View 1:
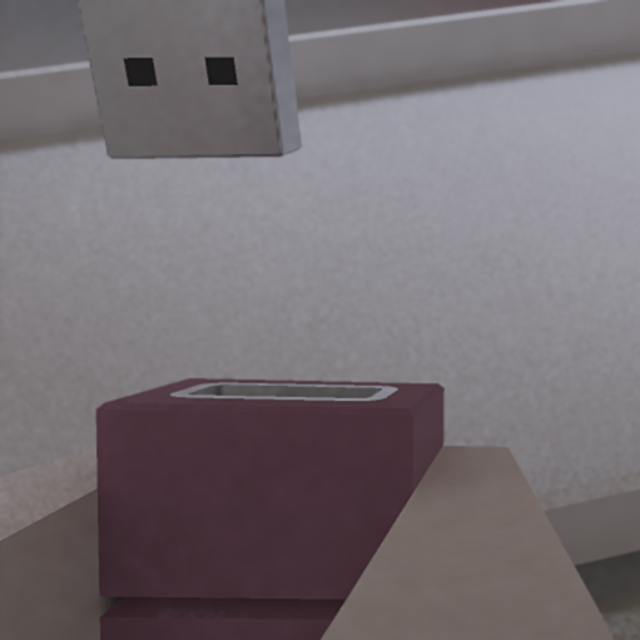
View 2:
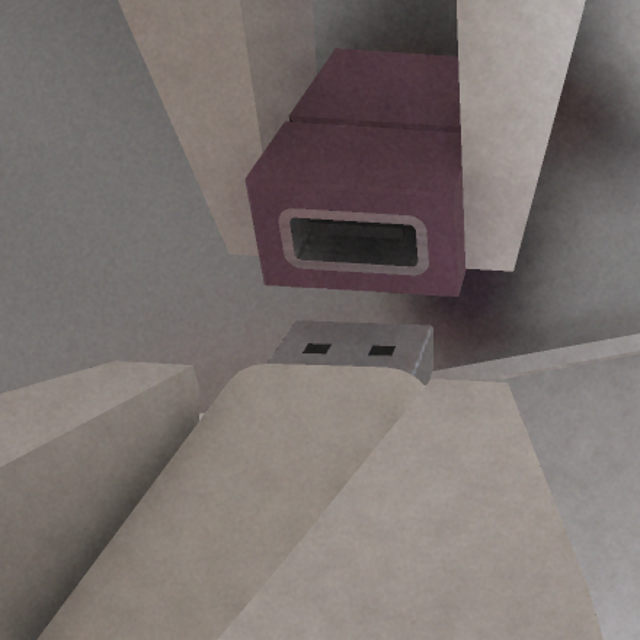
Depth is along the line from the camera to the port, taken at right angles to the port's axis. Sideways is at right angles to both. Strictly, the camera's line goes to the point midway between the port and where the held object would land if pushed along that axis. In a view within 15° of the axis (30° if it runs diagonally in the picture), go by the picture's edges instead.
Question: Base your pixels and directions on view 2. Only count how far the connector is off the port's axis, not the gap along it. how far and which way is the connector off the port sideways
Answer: 4.6 mm right

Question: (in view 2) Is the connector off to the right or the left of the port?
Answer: It's off to the right.

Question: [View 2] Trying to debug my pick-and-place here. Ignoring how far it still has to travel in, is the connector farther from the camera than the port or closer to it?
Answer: Closer

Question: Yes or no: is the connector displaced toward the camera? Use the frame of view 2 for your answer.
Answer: Yes

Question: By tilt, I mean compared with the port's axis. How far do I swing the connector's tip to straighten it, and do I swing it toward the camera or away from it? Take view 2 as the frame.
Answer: 14.2°, toward the camera

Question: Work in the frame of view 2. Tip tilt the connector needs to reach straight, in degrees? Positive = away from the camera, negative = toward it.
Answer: -14.2°
